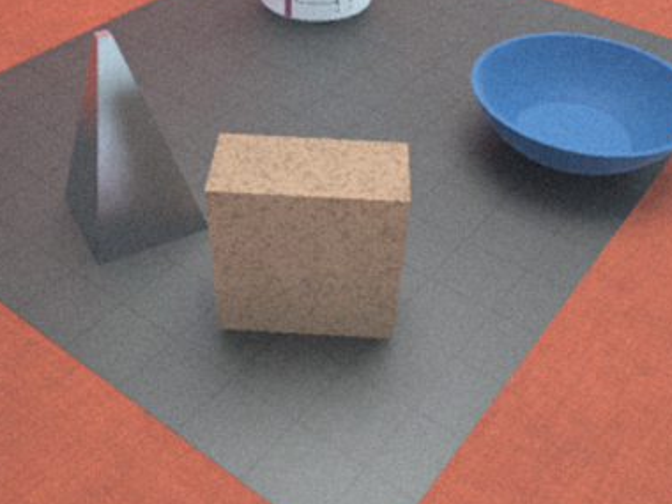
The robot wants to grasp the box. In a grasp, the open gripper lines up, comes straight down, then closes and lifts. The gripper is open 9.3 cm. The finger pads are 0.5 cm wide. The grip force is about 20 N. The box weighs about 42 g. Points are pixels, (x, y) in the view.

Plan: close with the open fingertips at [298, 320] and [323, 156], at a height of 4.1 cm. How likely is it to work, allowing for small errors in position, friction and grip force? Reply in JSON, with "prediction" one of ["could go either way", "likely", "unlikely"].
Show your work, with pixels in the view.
Way in: clear.
The fingers overlap it by 3.1 cm from their tips.
Width at the pads: 3.3 cm
Once gripped, the pads press on it head-on.
Weight: about 42 g
Center of mass: [309, 239], 0.3 cm horizontally from the middle of where it's gripped
The pads can hold that.
Answer: {"prediction": "likely"}
